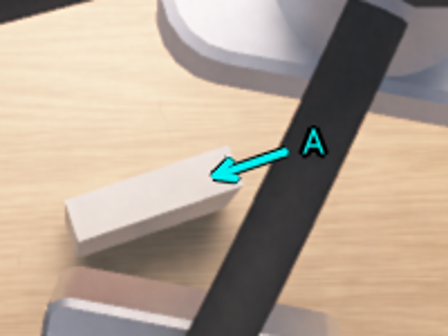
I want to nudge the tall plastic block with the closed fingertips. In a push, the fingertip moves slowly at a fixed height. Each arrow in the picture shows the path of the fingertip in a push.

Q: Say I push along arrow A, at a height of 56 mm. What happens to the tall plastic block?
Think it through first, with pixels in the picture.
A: The push goes from (285, 152) to (215, 175).
In the picture, it goes mostly left.
The center of mass is at (149, 204). Projected to the push's height, it's at (152, 197).
The push's line passes through the center of mass.
Pushing left, through the center of mass, slides it with almost no turn.
Answer: It slides along with almost no turn.
